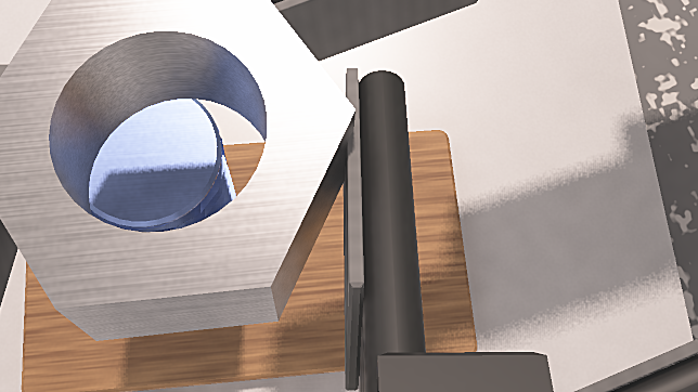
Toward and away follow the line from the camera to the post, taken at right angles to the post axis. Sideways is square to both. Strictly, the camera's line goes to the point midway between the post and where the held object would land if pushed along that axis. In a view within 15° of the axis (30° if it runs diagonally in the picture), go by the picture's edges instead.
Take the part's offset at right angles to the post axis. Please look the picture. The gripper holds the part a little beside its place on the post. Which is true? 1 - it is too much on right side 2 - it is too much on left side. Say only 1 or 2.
1

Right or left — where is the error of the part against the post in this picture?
Right

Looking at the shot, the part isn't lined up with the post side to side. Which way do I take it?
Left

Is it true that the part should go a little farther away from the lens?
Yes
